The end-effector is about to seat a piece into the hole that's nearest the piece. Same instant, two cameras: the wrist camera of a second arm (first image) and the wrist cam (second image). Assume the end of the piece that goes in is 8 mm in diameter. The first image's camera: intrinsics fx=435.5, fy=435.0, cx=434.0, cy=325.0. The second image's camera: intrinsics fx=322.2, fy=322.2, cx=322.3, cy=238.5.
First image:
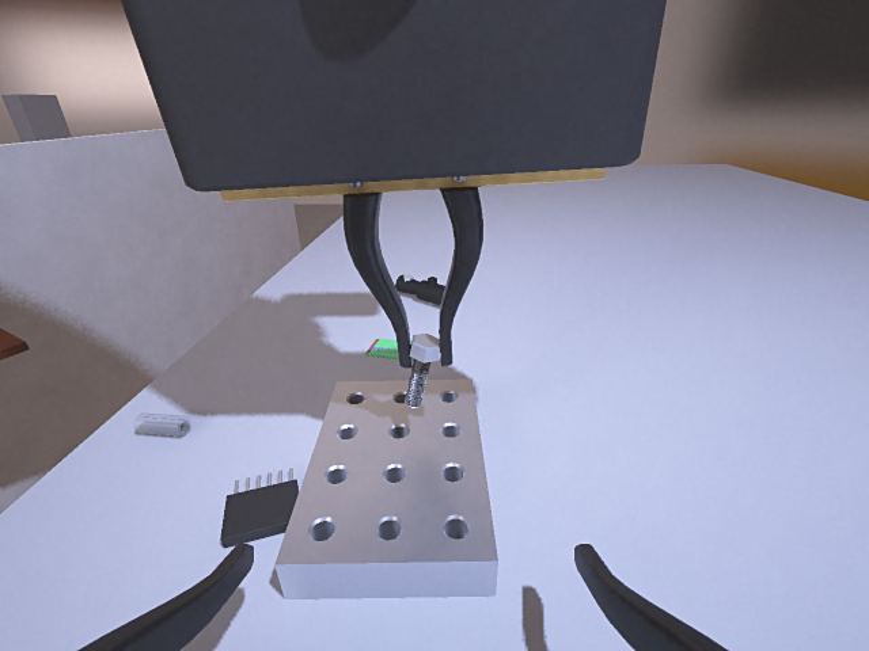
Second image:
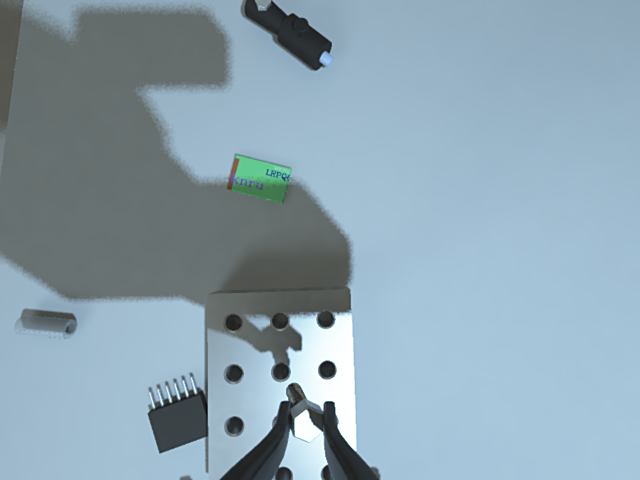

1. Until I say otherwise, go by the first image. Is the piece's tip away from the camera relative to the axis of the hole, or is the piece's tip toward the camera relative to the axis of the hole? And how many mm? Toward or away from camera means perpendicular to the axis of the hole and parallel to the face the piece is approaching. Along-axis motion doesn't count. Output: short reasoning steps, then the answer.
The first image: tip at (412, 403), hole at (399, 431)
The second image: tip at (293, 390), hole at (280, 372)
Let g be the gap along the axis, d the offset away from the first image's camera, and s the offset to the right in the first image
s ≈ 7.5 mm
In the first image it looks 12.2 mm out along the axis: 0.76 g + 0.65 d - 0.01 s = 12.2
In the second image it looks 6.6 mm out along the axis: 0.33 g - 0.88 d - 0.34 s = 6.6
Solving: g = 19.0 mm, d = -3.3 mm
So: Toward, 3.3 mm

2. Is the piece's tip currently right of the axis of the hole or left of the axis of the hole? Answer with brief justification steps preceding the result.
Tip at (412, 403), hole at (399, 431)
Gap along the axis ≈ 19.1 mm
Pushed straight in, it lands at (414, 434)
Its miss has a component of 15.2 px right
Scale that way ≈ 2.03 px/mm
Offset = 15.2 / 2.03 = 7.5 mm
So: Right

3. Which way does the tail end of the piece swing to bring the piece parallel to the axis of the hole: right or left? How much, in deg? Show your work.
Tip at (412, 403)
30 mm back along its center line: (424, 349)
If it were straight, that would be at (409, 348)
The difference has a component of 14.9 px right
At about 2.27 px/mm, that's 14.9 / 2.27 = 6.6 mm
Its tail end leans asin(6.6 / 30) = 13° that way, so its tip points left
So: Left, 13 degrees

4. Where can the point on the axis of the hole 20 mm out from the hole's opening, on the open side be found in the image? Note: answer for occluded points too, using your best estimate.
(396, 398)

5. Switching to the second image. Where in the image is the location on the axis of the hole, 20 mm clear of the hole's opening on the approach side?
(277, 386)

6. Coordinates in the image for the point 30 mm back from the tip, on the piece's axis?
(306, 419)

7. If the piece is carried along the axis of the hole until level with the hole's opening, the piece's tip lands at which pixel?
(295, 376)

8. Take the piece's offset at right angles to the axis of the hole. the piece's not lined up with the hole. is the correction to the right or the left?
to the left
